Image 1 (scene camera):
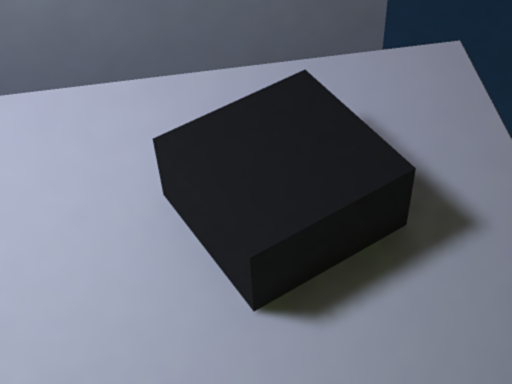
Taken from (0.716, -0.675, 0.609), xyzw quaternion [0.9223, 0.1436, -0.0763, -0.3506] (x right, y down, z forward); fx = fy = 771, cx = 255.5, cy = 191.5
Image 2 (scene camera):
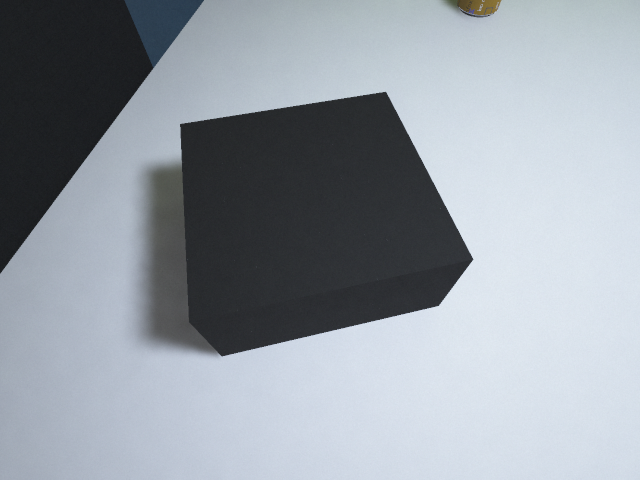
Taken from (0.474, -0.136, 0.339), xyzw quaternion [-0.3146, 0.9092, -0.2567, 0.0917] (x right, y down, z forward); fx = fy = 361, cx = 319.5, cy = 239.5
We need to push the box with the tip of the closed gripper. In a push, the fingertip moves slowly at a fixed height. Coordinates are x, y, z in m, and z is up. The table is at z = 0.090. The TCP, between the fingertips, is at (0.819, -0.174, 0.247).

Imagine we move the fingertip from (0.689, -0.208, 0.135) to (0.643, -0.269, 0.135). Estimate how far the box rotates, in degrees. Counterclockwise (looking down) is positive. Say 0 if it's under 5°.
-25
